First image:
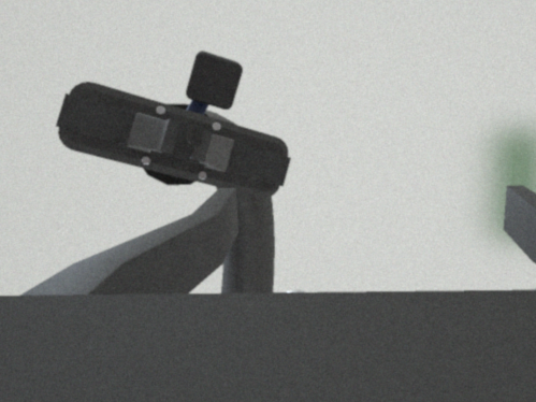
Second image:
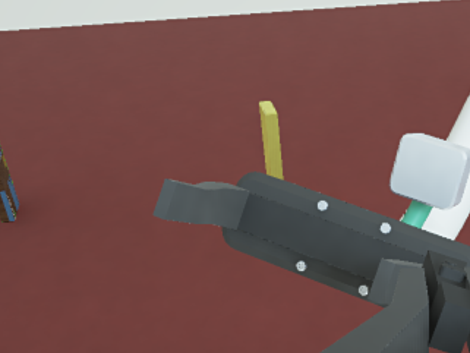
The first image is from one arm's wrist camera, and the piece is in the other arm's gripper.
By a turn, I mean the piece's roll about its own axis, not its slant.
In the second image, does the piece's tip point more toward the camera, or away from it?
Away
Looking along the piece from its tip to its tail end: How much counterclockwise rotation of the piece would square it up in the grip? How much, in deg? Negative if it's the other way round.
-19
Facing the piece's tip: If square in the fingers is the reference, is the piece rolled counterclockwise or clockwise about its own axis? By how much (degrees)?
Counterclockwise, 19°
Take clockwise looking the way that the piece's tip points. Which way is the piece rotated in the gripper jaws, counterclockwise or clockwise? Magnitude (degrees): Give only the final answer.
Clockwise, 19°
